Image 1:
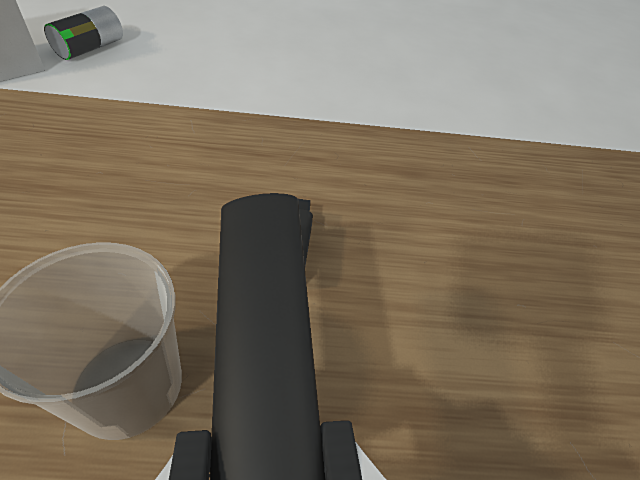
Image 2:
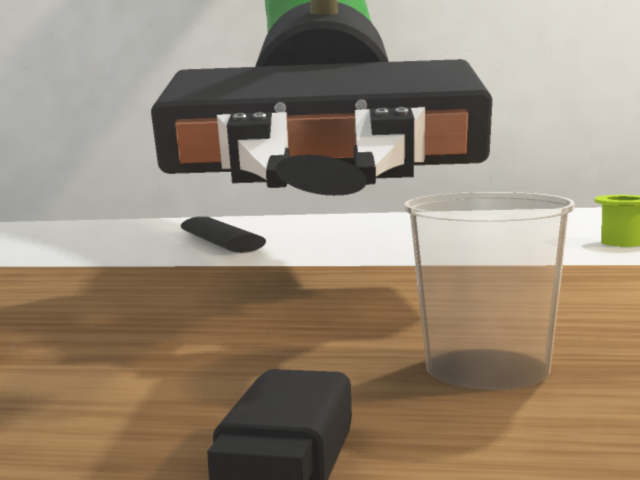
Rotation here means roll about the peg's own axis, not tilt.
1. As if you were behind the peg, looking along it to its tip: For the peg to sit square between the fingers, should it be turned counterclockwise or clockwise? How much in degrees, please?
clockwise, 11 degrees
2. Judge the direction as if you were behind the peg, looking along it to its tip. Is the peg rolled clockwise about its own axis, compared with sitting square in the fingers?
no
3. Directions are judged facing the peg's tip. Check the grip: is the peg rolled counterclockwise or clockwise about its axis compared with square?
clockwise
